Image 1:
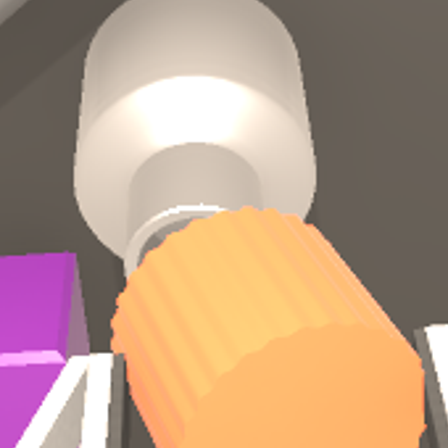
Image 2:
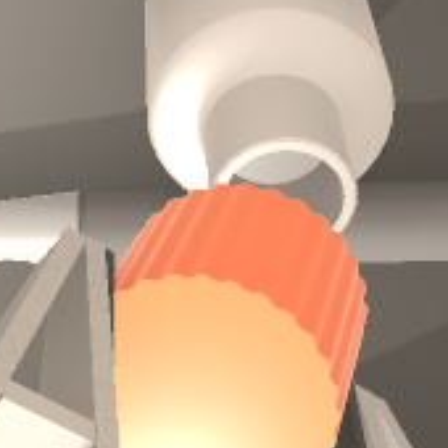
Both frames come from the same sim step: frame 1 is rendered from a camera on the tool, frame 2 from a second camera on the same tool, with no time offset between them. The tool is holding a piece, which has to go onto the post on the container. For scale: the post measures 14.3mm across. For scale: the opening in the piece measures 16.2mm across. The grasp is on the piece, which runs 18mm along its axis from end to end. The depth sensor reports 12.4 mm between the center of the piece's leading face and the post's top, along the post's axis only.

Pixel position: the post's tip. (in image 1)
(197, 267)

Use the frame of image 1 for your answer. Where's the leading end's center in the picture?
(228, 313)

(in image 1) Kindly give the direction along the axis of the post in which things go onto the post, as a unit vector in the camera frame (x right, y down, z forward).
[-0.01, -0.53, 0.85]

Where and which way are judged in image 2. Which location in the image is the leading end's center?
(244, 294)

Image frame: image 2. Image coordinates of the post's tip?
(283, 201)

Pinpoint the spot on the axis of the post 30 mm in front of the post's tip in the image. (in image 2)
(318, 423)

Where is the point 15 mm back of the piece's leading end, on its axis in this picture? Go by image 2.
(208, 381)

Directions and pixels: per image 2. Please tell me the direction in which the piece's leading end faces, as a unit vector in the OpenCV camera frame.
[0.26, -0.36, 0.89]

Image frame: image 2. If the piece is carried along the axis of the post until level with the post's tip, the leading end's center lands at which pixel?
(235, 212)

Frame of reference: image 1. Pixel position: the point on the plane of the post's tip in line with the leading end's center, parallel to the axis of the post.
(223, 233)

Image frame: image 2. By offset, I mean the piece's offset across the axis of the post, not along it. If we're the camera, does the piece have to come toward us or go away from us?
toward us

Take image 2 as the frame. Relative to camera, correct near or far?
Near

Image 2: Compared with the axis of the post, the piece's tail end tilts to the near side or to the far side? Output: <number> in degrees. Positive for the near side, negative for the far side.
+13

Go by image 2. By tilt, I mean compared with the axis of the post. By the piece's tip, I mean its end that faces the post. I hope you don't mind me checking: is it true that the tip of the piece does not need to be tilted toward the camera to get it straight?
No

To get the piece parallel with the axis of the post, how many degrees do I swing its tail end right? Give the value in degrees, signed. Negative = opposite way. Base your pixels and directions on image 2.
+14

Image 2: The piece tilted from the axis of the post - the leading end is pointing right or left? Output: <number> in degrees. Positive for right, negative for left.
+14
